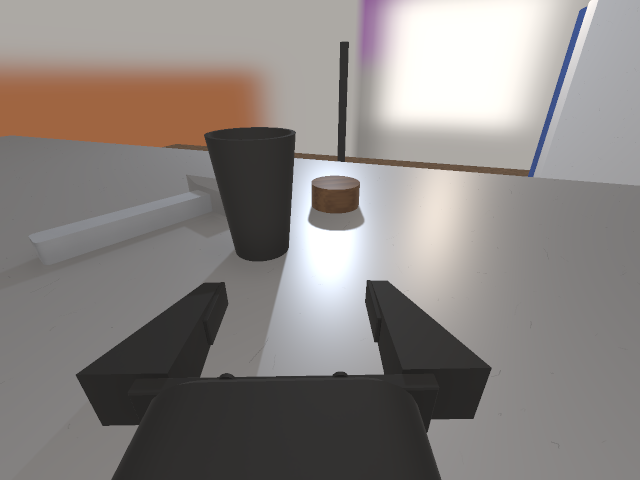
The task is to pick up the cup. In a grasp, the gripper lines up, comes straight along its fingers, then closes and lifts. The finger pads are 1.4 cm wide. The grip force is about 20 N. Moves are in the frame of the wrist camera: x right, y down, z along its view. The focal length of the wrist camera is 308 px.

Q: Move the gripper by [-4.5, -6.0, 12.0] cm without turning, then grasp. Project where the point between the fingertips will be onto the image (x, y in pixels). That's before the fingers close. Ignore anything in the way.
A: [256, 203]

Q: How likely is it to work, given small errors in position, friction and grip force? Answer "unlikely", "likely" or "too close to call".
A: too close to call
